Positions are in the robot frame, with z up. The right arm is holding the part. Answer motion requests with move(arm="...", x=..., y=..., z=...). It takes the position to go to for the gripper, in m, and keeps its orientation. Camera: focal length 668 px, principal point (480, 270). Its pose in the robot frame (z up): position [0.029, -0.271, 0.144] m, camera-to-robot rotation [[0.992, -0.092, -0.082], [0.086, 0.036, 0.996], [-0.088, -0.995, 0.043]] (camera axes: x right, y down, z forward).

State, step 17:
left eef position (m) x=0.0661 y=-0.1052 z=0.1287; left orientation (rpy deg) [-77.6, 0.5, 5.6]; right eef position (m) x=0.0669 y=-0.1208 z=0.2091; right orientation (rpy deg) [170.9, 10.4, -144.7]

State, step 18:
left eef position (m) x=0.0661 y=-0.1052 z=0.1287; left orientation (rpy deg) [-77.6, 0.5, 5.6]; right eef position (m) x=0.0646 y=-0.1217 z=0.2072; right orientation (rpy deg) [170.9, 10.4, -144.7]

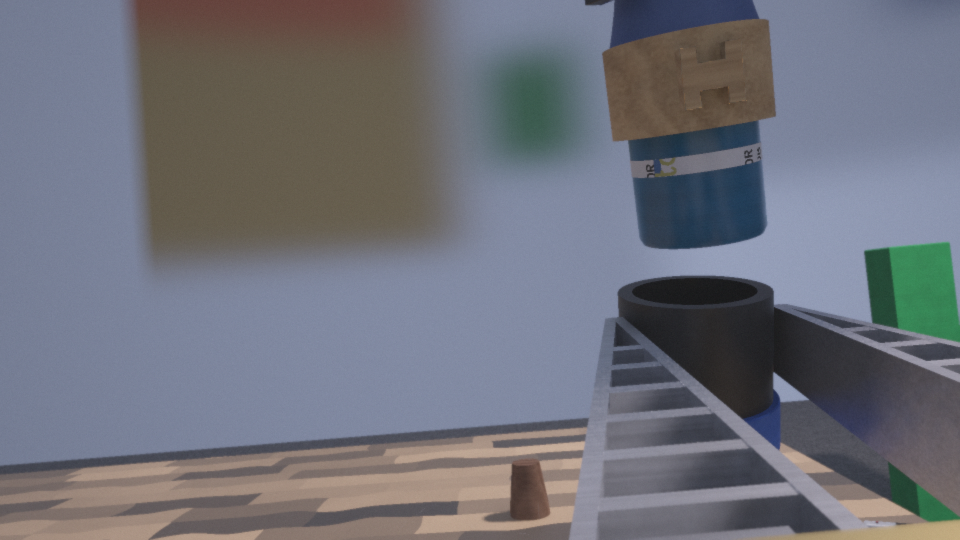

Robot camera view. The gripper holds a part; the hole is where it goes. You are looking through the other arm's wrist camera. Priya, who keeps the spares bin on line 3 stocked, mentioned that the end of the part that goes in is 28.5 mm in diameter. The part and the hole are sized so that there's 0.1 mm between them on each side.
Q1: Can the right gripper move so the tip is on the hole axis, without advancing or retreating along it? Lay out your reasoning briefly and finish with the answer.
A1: Now at x=0.0646 y=-0.1217 z=0.2072
Move by x=-0.0020 y=0.0012 z=0.0003
x: 0.0646 - 0.0020 = 0.0626
y: -0.1217 + 0.0012 = -0.1205
z: 0.2072 + 0.0003 = 0.2075
So: move(arm="right", x=0.0626, y=-0.1205, z=0.2075)

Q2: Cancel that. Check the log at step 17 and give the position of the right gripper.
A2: x=0.0669 y=-0.1208 z=0.2091
